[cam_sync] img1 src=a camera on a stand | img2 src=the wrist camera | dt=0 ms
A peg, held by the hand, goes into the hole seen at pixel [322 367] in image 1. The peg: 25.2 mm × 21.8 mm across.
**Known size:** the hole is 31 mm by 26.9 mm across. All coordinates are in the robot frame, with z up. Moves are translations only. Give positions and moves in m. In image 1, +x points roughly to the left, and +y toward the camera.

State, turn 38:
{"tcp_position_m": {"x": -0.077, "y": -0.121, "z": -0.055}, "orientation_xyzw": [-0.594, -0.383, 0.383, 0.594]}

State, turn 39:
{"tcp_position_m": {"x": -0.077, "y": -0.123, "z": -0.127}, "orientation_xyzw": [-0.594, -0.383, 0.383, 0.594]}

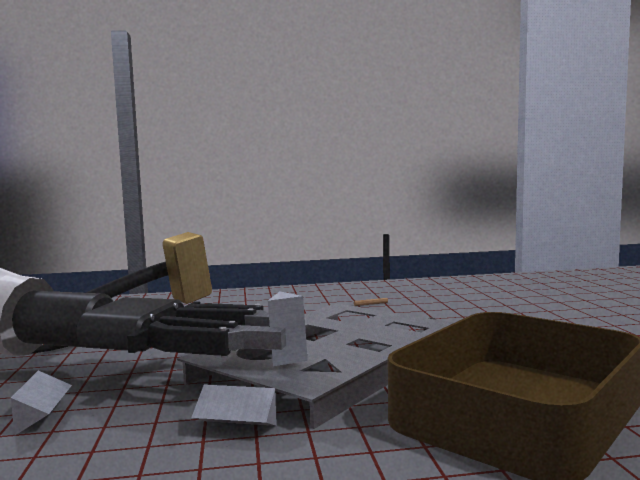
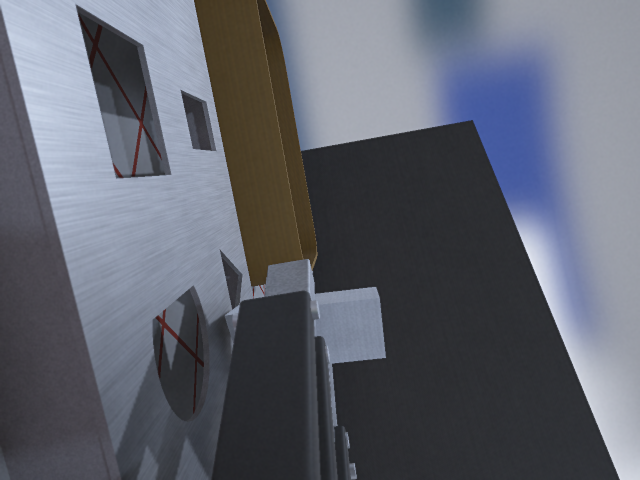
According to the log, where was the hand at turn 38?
{"x": -0.077, "y": -0.121, "z": -0.055}
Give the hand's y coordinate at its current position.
-0.123
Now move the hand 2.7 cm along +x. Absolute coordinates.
{"x": -0.050, "y": -0.123, "z": -0.127}
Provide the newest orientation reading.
[-0.594, -0.383, 0.383, 0.594]
